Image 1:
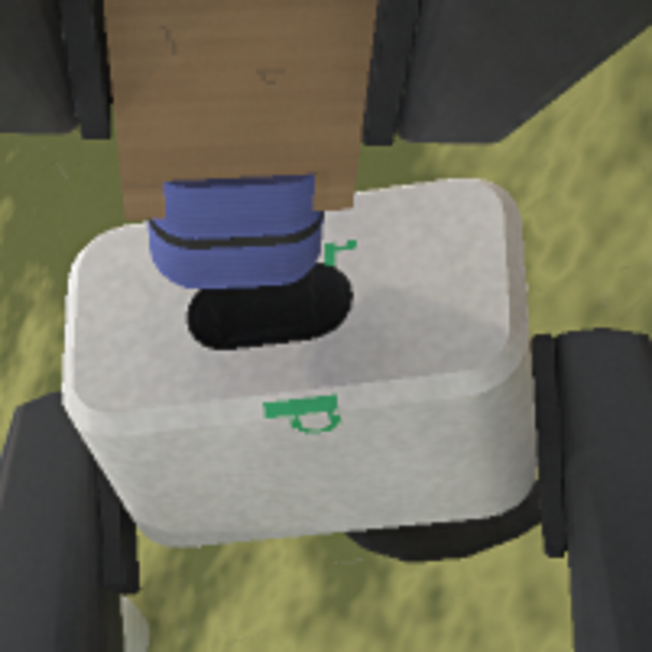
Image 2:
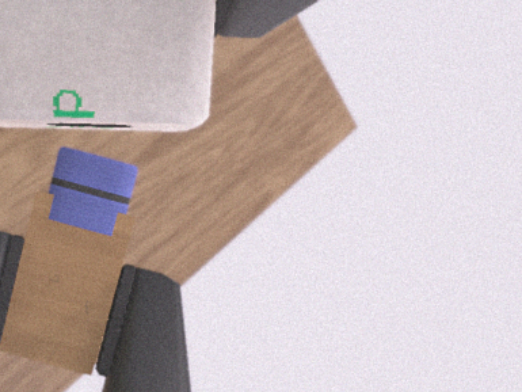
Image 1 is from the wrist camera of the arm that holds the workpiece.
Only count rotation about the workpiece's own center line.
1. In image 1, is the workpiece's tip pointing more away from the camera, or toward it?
Away
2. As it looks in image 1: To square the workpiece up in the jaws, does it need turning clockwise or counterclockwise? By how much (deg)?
4.8° clockwise
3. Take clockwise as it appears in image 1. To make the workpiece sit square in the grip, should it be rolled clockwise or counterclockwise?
Clockwise
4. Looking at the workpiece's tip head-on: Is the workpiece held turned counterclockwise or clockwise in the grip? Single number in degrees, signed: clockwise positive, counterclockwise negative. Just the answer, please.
4.8
